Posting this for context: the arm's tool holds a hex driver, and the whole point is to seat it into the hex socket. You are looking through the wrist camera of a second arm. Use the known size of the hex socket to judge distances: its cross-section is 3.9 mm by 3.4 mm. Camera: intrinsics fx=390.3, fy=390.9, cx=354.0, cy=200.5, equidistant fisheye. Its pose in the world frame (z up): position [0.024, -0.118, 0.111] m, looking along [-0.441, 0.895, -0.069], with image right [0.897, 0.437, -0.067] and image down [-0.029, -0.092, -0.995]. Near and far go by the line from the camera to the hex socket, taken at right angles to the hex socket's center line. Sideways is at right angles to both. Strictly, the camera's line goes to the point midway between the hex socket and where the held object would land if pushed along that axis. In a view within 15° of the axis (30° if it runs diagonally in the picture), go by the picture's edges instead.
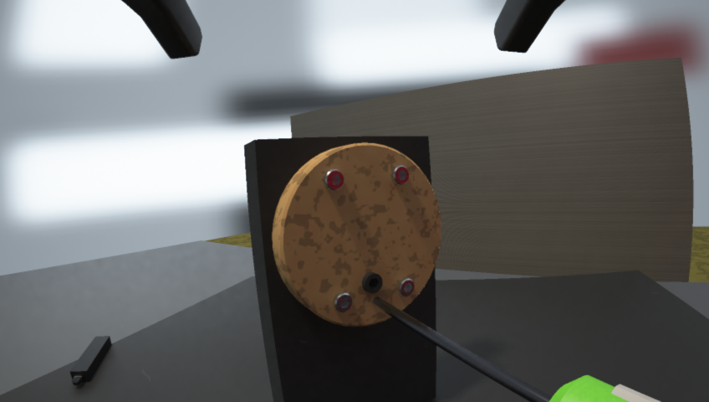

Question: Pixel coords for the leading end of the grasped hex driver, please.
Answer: (376, 300)

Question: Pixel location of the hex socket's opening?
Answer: (373, 283)

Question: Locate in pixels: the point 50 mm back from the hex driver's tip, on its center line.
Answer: (496, 374)

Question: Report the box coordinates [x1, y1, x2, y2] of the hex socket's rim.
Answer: [368, 278, 378, 289]

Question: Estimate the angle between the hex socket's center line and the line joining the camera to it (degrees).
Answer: 33.7 deg

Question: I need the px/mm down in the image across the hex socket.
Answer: 3.1

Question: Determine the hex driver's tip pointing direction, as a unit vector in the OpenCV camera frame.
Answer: [-0.48, -0.13, 0.87]

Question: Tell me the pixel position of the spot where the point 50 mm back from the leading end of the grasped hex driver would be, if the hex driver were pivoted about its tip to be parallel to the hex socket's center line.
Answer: (497, 354)

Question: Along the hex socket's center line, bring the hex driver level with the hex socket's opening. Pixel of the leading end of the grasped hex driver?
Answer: (366, 296)

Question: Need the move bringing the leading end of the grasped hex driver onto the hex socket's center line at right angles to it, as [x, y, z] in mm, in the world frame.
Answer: [1.7, 2.4, 3.8]

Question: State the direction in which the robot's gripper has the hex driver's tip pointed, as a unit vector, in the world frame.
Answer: [-0.81, 0.58, 0.10]

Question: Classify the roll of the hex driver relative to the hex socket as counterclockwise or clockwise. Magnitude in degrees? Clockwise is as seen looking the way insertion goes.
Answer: Can't tell exactly from this view: somewhere between 7.0 deg clockwise and 24.0 deg counterclockwise. I'd look again from closer, or from another side.

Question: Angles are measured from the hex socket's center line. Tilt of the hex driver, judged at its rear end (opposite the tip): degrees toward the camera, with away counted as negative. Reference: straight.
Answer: -3.5°

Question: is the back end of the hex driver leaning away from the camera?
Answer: yes

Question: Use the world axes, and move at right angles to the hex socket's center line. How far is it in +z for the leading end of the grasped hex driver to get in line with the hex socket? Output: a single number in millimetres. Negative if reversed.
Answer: +3.8

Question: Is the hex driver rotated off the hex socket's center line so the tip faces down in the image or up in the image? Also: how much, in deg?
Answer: Up, 4.7 deg

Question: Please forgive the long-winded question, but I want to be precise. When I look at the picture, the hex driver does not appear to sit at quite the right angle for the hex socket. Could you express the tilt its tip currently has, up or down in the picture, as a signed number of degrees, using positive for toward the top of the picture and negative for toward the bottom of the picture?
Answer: +4.7°
